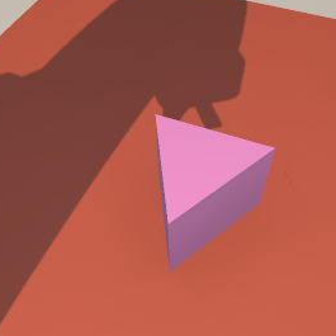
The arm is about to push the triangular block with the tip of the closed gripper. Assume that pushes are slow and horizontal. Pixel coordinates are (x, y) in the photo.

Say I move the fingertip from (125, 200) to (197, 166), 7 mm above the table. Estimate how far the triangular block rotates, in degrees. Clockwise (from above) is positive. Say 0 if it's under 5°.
44
